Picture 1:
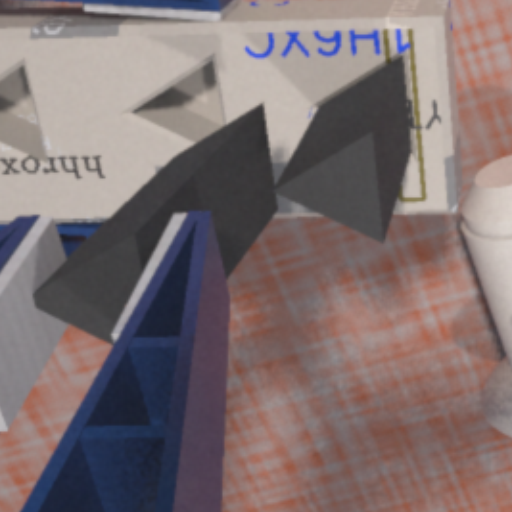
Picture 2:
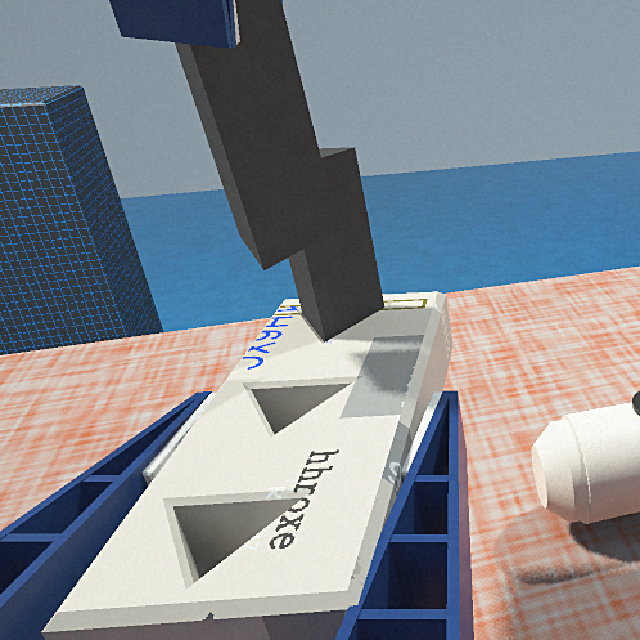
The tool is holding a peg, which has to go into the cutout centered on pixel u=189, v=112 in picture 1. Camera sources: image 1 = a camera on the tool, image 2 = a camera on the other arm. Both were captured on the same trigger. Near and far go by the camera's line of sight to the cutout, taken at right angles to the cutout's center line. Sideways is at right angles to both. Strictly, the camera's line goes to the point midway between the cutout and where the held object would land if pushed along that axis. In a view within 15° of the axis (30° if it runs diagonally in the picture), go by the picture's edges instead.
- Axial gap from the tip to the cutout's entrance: 24.8 mm
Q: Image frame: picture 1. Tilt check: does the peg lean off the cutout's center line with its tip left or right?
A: Right
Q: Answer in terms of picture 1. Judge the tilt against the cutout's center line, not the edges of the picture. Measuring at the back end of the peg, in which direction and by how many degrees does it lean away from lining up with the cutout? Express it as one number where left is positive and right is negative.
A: +4.6°
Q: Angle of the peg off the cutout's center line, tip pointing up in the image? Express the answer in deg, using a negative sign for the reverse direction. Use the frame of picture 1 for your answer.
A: -1.0
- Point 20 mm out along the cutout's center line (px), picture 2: (266, 301)
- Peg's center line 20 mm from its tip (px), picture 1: (193, 205)
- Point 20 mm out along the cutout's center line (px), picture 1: (154, 153)
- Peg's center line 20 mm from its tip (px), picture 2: (250, 140)
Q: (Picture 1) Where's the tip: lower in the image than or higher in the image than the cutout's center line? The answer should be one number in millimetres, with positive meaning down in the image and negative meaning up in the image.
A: -1.5
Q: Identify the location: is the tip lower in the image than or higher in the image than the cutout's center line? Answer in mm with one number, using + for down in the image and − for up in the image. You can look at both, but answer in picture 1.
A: -1.5
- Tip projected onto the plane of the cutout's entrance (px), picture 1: (272, 105)
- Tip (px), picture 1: (238, 156)
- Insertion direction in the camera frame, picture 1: [0.01, -0.41, 0.91]
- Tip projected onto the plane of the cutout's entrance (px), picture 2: (310, 357)
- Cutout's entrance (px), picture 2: (292, 397)
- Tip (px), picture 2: (281, 244)
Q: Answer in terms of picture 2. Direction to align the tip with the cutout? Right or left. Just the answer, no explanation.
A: Left
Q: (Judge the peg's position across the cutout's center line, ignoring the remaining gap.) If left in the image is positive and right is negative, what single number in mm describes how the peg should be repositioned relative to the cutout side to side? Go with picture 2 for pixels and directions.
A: +4.9 mm
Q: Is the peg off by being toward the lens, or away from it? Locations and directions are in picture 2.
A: Away from the lens, 15.2 mm.
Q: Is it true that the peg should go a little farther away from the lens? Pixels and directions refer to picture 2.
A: No
